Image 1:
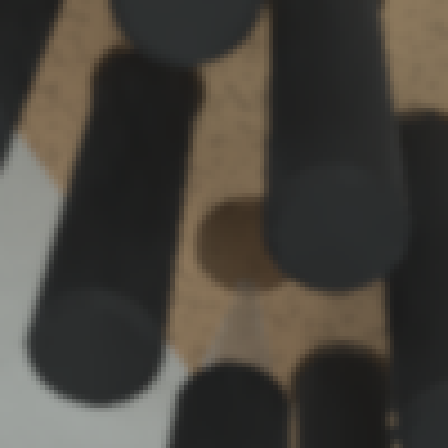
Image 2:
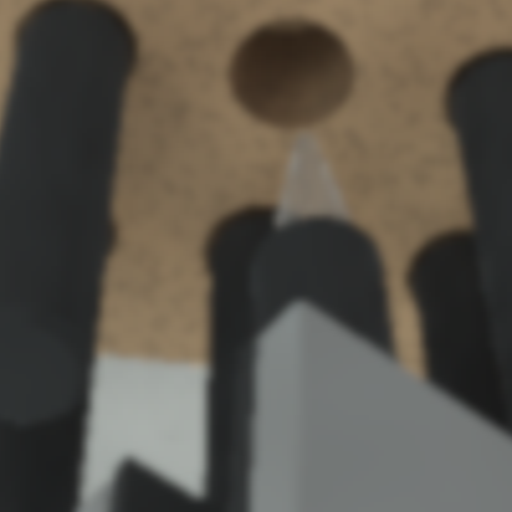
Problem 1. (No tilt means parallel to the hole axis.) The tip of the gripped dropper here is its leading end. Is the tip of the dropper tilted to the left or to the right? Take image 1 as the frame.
The tip is tilted to the right.
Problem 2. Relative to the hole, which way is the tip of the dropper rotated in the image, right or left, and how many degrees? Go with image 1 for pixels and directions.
Right, 1.9 degrees
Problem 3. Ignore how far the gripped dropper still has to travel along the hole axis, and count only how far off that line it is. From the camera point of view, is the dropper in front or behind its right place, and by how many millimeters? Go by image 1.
In front, 1.3 mm
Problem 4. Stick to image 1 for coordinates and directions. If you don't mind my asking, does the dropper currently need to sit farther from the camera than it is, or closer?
farther
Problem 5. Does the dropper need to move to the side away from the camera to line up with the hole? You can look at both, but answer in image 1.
Yes
